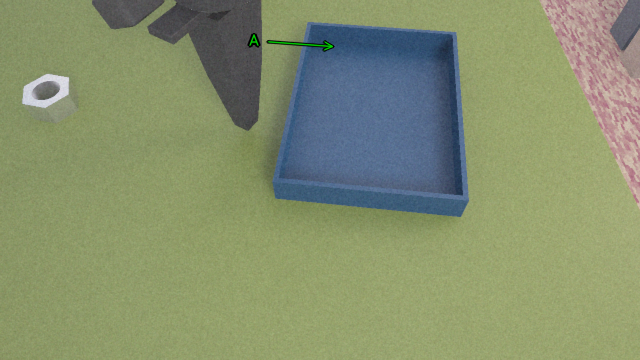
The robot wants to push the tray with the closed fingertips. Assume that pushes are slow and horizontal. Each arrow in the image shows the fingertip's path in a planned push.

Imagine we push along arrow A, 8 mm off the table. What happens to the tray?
It slides, and turns clockwise by about 15° (seen from above).
